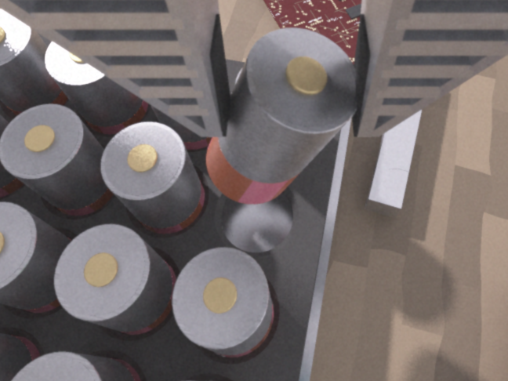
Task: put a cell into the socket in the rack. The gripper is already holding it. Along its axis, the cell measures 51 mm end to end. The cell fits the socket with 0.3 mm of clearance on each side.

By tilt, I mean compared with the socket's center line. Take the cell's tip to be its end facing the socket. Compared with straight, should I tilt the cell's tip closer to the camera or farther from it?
Closer to the camera.
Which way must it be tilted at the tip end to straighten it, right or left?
right
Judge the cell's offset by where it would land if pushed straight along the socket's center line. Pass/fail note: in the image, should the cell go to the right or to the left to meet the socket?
To the left
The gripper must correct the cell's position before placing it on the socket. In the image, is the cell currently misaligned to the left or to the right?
To the right
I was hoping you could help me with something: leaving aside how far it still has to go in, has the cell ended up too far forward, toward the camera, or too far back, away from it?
back
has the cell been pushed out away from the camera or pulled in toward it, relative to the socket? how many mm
pushed out away from the camera, 3.4 mm
